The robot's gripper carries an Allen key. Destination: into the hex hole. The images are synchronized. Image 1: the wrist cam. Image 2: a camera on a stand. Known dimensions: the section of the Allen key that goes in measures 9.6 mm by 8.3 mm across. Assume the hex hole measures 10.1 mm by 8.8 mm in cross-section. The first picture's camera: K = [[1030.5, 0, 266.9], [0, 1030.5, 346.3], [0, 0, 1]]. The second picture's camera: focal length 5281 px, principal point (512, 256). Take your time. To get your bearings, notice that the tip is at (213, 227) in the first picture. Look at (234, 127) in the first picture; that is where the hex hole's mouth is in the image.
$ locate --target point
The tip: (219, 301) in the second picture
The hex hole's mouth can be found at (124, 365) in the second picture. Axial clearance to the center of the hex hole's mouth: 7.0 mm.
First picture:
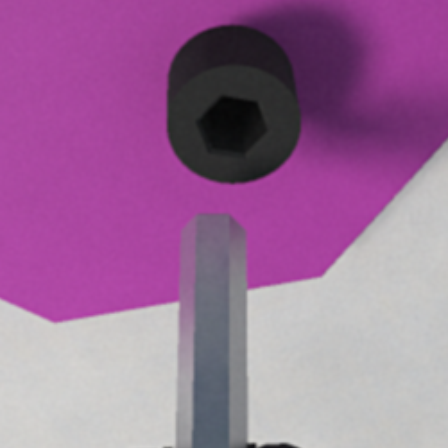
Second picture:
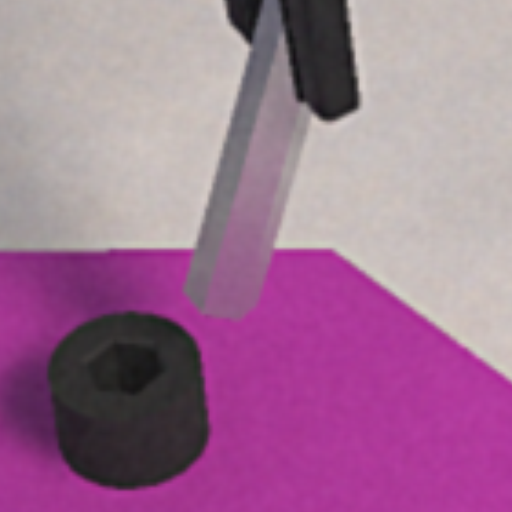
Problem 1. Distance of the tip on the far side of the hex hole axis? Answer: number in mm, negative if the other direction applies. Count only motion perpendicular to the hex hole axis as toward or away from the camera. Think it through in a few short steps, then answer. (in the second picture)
The second picture: tip at (219, 301), hex hole at (124, 365)
The first picture: tip at (213, 227), hex hole at (234, 127)
Let g be the gap along the axis, d the offset away from the second picture's camera, and s the offset to the right in the second picture
s ≈ 12.8 mm
In the second picture it looks 6.3 mm out along the axis: 0.72 g + 0.7 d - 0.01 s = 6.3
In the first picture it looks -4.1 mm across the axis (right is positive): 0.89 d - 0.46 s = -4.1
Solving: g = 7.0 mm, d = 2.0 mm
Final answer: 2.0

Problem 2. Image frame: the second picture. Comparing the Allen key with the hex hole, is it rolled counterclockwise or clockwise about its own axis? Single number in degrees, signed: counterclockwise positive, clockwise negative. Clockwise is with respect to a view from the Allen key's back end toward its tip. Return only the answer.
12

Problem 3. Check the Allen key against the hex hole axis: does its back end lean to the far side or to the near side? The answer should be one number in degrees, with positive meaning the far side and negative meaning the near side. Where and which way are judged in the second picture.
6

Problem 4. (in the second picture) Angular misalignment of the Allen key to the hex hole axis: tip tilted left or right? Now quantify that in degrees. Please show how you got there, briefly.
Tip at (219, 301)
30 mm back along its center line: (274, 107)
If it were straight, that would be at (198, 123)
The difference has a component of 77.8 px right
At about 8.21 px/mm, that's 77.8 / 8.21 = 9.5 mm
Its back end leans asin(9.5 / 30) = 18° that way, so its tip points left
Final answer: 18 deg left

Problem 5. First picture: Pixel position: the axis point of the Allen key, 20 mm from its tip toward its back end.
(212, 347)

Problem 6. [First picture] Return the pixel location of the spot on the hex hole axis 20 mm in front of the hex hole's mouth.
(240, 207)

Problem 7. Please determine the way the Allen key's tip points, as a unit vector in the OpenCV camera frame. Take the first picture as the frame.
[-0.02, -0.88, 0.47]

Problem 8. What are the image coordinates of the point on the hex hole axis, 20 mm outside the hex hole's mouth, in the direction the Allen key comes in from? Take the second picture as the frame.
(108, 249)

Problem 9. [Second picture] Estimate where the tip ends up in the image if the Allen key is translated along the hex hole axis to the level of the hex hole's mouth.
(224, 341)

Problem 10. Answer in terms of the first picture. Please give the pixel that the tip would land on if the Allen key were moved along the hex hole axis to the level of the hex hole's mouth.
(212, 200)
